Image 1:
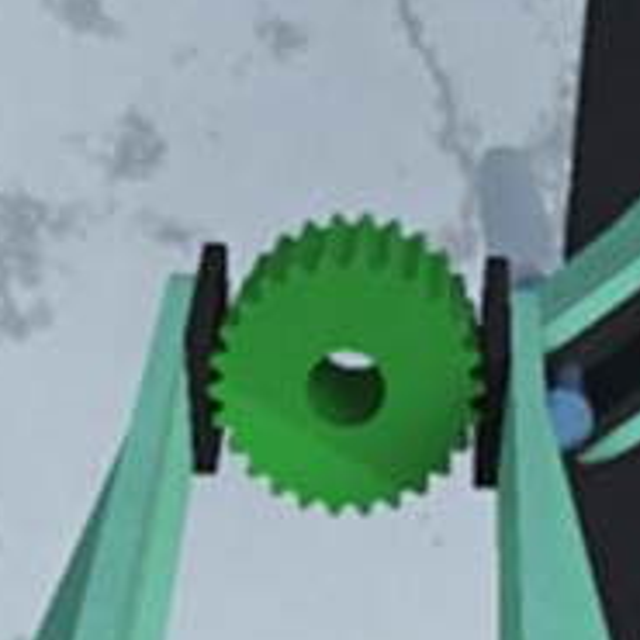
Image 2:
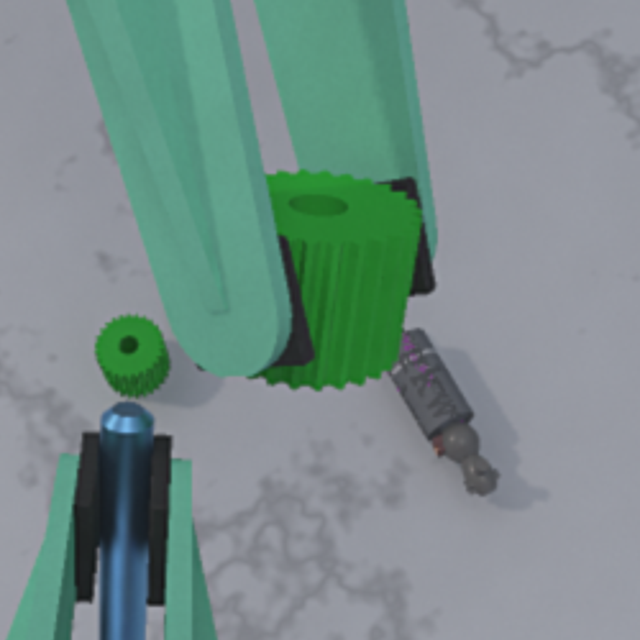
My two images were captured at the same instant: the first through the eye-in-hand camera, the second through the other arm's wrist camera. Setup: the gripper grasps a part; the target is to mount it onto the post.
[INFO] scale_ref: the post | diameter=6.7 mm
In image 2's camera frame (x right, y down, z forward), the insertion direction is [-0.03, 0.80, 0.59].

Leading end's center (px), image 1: (355, 333)
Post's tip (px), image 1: (561, 424)
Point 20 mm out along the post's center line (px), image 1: (577, 496)
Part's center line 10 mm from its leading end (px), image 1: (350, 362)
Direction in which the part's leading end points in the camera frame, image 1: [0.02, -0.34, 0.94]
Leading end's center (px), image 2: (302, 344)
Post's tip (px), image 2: (127, 409)
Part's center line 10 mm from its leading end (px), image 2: (310, 270)
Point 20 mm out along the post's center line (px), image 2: (131, 255)
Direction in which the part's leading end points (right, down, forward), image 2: [-0.03, 0.80, 0.59]
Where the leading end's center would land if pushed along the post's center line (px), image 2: (298, 378)
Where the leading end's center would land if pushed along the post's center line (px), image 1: (357, 319)

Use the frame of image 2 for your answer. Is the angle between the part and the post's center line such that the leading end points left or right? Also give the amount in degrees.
0.0 degrees

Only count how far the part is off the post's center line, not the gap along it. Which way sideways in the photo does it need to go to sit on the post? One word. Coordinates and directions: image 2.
left

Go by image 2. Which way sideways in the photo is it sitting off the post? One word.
right

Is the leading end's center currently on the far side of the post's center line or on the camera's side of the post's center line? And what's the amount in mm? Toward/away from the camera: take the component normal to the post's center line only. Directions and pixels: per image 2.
10.9 mm to the far side

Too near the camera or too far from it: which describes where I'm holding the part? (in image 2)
Too far from it.

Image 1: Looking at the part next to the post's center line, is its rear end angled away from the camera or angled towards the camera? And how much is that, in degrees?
0.0 degrees

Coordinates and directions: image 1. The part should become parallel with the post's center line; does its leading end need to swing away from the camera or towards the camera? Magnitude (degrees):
0.0 degrees

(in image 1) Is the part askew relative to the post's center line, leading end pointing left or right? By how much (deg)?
0.0 degrees
